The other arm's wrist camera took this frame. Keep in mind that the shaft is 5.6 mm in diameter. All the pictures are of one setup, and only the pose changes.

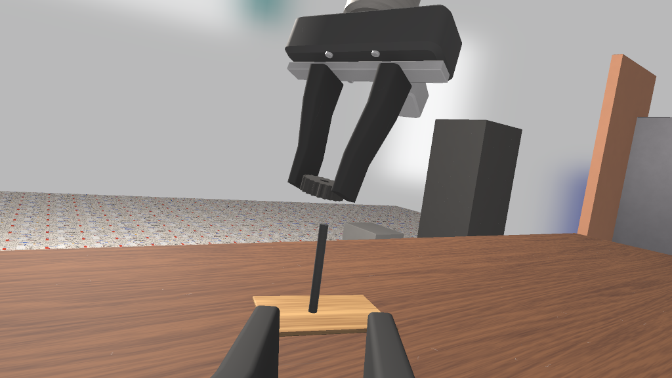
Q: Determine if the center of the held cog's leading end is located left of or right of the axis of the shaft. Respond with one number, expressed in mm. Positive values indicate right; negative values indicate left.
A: -4

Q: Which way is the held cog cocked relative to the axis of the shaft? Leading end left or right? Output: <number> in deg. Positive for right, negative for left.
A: -8

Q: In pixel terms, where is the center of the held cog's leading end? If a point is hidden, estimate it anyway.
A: (321, 194)

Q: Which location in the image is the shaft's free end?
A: (324, 224)

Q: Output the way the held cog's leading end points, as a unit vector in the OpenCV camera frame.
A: [-0.27, 0.95, 0.16]

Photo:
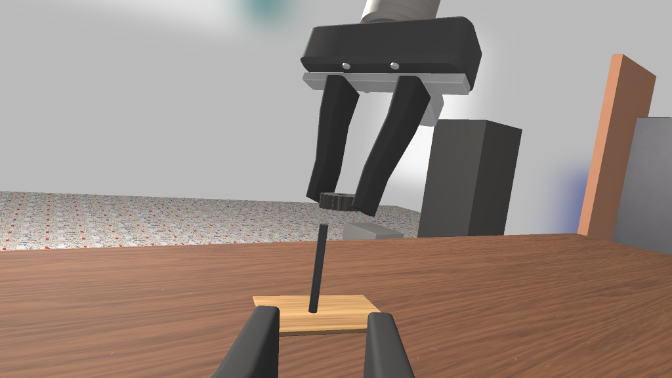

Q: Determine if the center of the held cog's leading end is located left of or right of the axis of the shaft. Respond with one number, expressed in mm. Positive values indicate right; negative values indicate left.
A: 9

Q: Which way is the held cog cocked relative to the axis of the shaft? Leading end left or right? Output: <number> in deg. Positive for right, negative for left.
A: 3

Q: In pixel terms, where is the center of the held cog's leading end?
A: (341, 208)

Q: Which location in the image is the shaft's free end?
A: (324, 224)

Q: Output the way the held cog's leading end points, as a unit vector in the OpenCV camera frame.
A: [-0.08, 0.99, 0.07]

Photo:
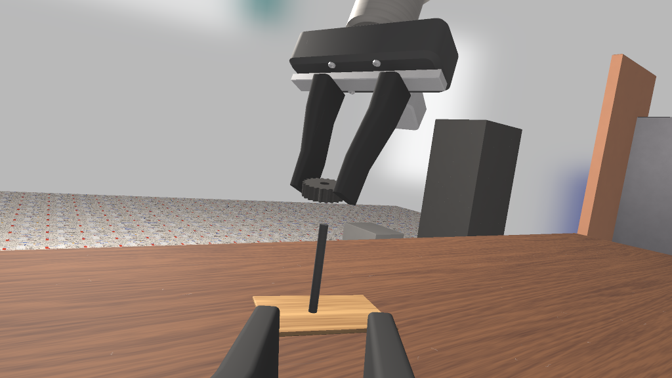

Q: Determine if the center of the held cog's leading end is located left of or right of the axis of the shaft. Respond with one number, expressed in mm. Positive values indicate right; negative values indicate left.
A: -3

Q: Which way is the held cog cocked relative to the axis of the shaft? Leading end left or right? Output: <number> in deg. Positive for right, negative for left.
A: 2

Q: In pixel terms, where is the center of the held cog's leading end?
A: (323, 196)

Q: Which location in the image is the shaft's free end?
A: (324, 224)

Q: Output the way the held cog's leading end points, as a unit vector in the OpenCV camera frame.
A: [-0.10, 0.96, 0.27]

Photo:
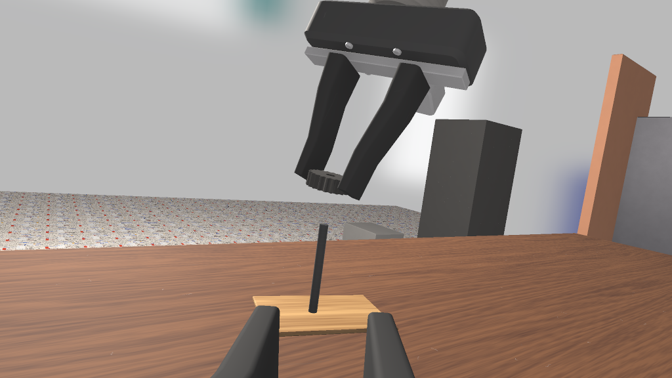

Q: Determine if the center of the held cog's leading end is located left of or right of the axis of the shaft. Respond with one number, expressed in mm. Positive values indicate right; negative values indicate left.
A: -1

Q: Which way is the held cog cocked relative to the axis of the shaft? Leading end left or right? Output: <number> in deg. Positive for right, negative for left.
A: -6

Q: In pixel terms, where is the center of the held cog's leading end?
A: (327, 188)

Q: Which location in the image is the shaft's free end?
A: (324, 224)

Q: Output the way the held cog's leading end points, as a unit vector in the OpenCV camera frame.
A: [-0.23, 0.96, 0.18]

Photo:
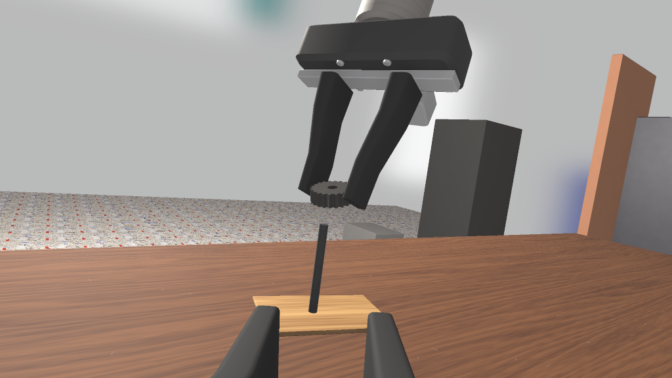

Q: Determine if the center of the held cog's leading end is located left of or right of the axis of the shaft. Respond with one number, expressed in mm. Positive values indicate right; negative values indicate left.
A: 4

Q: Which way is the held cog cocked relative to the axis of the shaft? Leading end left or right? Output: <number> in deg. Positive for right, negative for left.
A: 9

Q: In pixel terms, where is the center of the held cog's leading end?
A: (332, 200)

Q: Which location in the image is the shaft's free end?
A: (324, 224)

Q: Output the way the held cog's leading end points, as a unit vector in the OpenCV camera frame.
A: [0.02, 0.95, 0.32]

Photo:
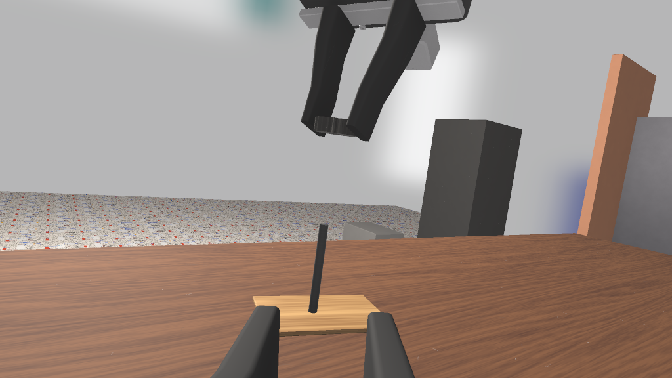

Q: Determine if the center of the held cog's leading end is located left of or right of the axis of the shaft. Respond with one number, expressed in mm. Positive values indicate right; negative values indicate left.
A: 0

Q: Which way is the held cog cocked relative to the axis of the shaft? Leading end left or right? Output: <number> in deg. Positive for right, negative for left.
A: 0

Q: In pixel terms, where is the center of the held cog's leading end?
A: (335, 133)

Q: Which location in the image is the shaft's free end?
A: (324, 224)

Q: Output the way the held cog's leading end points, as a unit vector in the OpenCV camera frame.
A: [-0.13, 0.99, 0.10]

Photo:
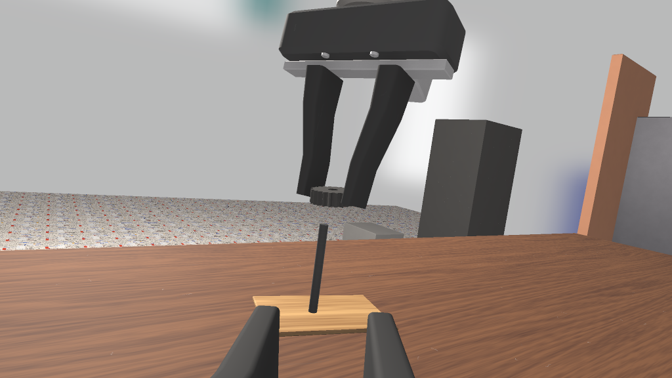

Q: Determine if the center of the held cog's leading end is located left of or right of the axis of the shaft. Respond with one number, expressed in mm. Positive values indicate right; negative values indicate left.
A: 3

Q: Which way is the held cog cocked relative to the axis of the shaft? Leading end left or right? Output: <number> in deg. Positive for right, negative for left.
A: 4

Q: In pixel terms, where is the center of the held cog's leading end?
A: (332, 203)

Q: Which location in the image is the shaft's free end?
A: (324, 224)

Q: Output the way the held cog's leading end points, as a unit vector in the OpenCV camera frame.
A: [-0.06, 0.99, 0.15]

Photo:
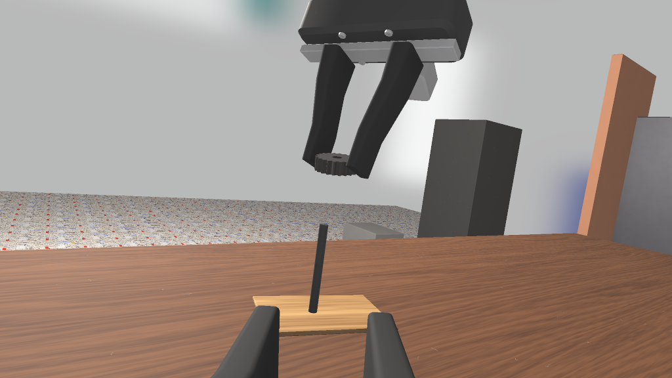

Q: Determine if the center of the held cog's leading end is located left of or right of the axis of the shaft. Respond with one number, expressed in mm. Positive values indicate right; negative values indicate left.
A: 3

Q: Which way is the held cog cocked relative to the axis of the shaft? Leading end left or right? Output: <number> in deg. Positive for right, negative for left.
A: 3

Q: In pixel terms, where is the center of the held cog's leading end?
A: (336, 170)

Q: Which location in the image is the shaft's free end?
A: (324, 224)

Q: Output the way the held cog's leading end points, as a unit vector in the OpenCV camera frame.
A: [-0.09, 0.96, 0.28]
